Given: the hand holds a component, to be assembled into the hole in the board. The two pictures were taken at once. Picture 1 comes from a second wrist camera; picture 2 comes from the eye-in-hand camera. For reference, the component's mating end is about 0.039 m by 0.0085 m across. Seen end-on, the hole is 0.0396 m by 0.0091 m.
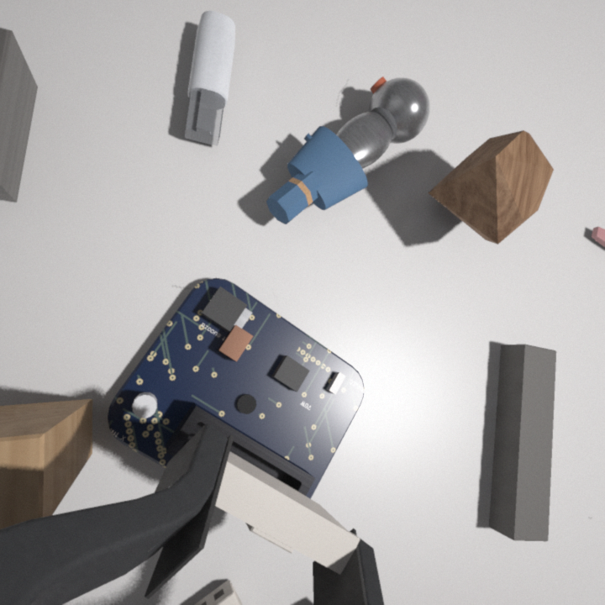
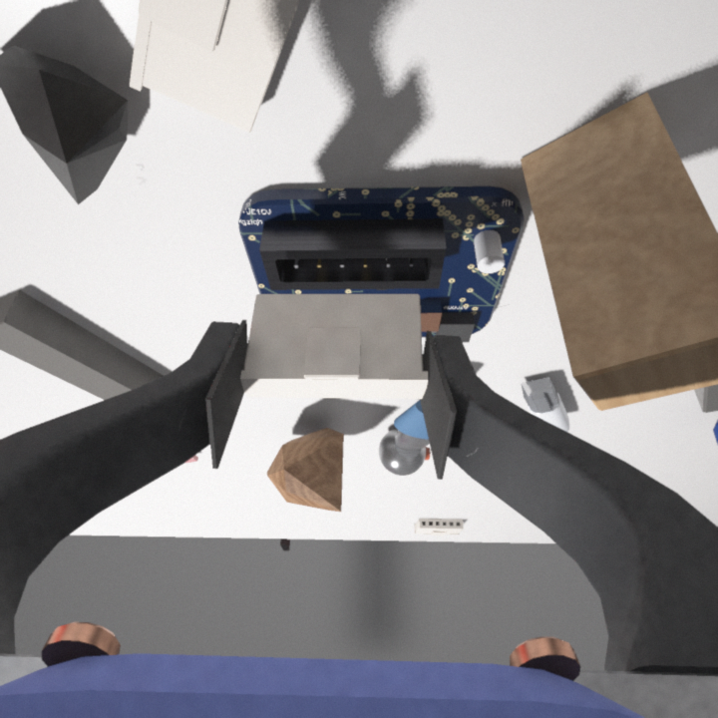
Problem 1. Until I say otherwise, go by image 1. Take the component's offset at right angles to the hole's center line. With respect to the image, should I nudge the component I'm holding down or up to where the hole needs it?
up

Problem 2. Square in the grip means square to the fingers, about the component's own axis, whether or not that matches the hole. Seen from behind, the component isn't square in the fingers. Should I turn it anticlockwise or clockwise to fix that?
clockwise

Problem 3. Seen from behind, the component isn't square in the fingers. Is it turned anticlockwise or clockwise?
anticlockwise

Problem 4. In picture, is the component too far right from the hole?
Yes

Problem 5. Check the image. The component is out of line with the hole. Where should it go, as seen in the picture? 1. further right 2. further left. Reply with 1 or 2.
2

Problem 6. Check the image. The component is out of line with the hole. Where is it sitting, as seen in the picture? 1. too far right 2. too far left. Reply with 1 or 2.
1
